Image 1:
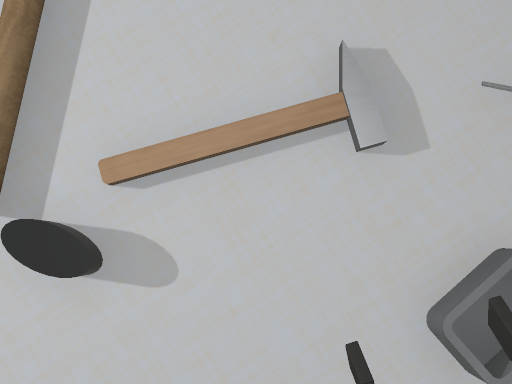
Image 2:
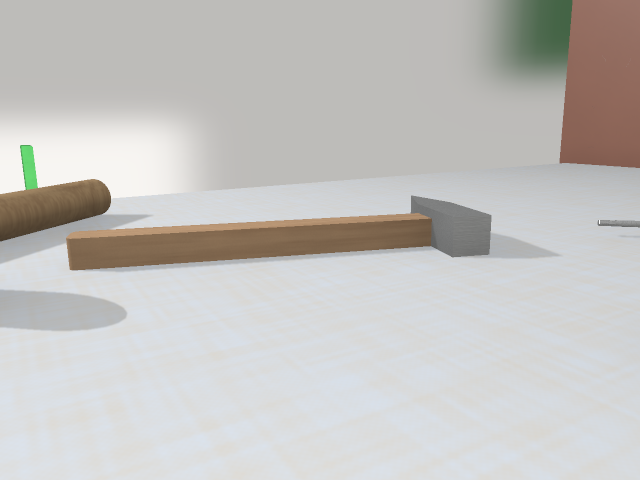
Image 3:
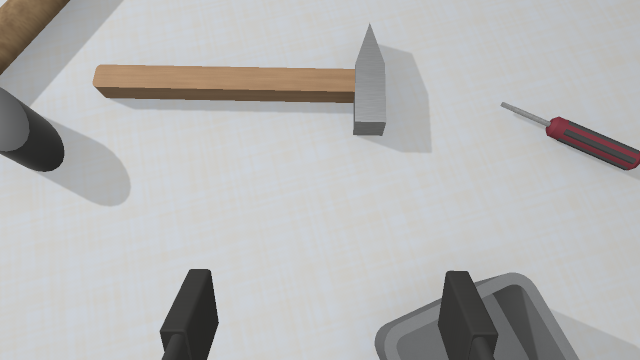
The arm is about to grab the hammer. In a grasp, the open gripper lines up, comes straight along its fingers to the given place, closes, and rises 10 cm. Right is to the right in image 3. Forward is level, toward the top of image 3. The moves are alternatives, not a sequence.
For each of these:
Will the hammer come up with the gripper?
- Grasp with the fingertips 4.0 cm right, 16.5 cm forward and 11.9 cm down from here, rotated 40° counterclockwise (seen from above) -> Yes
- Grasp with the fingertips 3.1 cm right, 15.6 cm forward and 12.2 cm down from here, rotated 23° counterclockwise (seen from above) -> Yes
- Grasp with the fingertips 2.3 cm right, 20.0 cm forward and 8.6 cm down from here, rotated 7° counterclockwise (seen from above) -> No
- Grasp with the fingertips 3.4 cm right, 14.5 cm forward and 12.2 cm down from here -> Yes
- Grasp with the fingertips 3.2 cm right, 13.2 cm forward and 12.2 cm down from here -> Yes
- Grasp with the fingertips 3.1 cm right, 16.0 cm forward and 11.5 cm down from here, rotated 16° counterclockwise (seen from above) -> Yes
